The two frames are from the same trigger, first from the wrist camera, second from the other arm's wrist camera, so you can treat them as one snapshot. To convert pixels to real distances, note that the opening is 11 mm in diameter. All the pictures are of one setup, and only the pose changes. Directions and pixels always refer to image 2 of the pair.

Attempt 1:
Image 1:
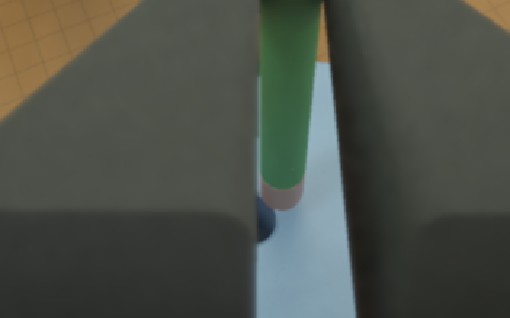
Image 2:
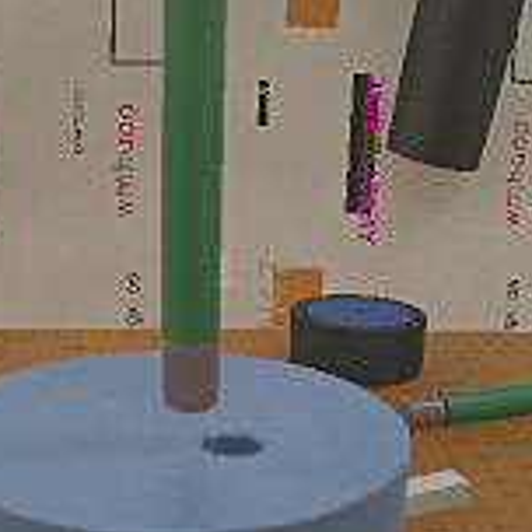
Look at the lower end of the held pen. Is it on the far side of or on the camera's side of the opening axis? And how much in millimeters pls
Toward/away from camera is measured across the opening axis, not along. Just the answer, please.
Camera's side, 1.2 mm

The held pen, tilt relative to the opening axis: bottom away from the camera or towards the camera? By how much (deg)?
Away, 2°

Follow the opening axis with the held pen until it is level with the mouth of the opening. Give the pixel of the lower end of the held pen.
(190, 444)

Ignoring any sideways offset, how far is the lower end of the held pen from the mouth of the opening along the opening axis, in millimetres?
7.4 mm

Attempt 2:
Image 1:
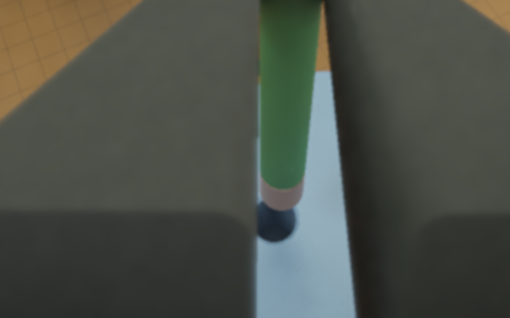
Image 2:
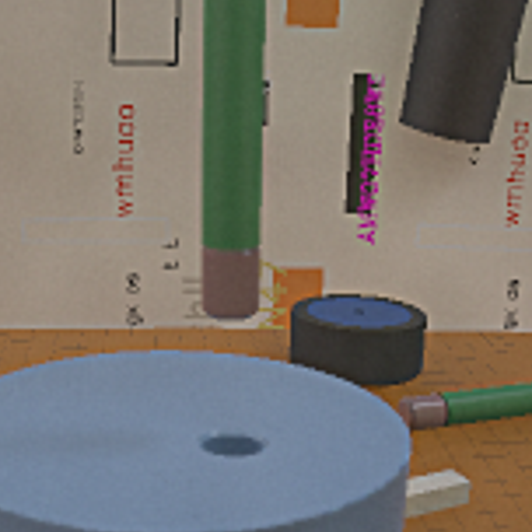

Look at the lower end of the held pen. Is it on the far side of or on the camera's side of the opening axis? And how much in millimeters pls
Far side, 1.6 mm

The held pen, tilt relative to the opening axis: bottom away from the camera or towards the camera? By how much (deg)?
Away, 2°

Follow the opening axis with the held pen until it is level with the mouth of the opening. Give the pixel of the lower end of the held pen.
(227, 438)

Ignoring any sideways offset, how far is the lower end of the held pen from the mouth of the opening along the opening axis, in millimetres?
22.9 mm

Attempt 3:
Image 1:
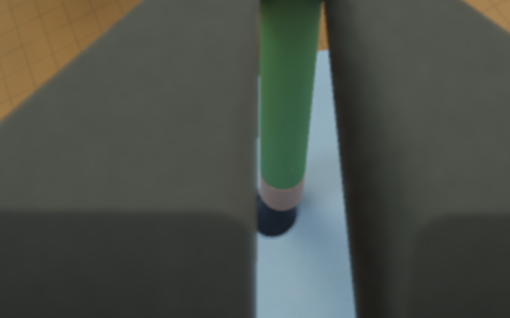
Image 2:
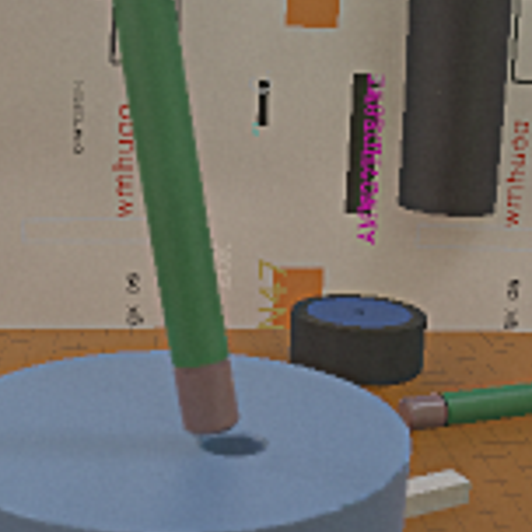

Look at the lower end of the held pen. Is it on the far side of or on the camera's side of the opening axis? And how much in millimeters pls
Camera's side, 2.1 mm

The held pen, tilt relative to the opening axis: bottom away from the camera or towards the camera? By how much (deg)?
Towards, 3°

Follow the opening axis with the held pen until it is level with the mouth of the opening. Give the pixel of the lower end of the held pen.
(212, 446)

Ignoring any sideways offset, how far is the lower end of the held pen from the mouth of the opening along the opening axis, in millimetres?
3.4 mm

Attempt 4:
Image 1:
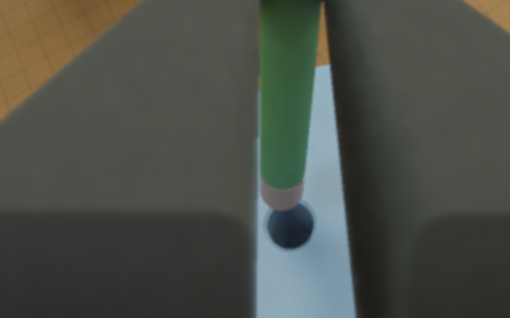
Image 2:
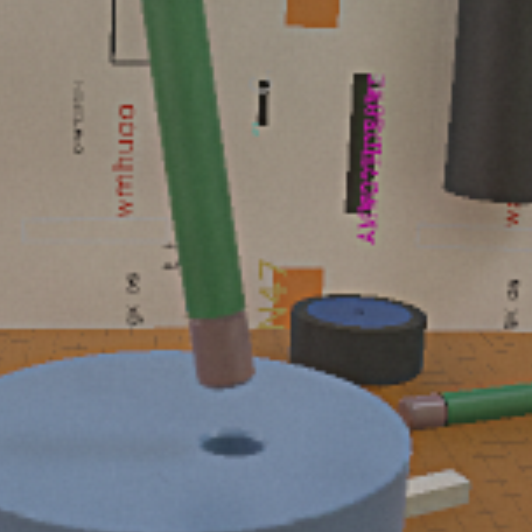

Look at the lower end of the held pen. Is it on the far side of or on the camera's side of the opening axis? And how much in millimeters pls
Camera's side, 3.0 mm

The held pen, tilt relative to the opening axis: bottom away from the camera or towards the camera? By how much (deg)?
Towards, 3°

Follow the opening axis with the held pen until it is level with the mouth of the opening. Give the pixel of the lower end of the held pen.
(225, 448)

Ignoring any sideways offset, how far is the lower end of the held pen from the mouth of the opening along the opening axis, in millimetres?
12.1 mm

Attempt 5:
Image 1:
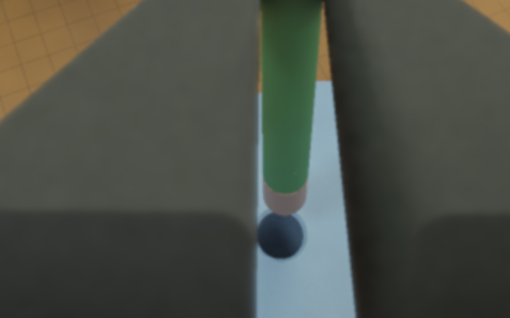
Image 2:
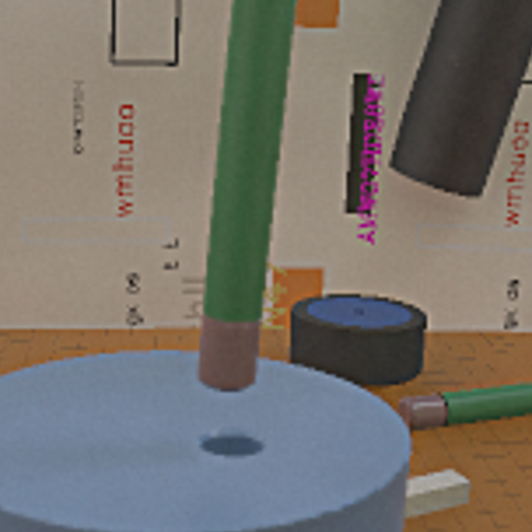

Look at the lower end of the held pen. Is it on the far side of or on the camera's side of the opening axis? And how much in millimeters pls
Camera's side, 3.8 mm

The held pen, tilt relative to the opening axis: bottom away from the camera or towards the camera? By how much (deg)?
Away, 2°

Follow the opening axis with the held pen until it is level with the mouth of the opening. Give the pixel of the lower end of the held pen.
(224, 450)

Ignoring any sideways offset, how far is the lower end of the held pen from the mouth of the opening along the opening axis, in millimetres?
12.3 mm
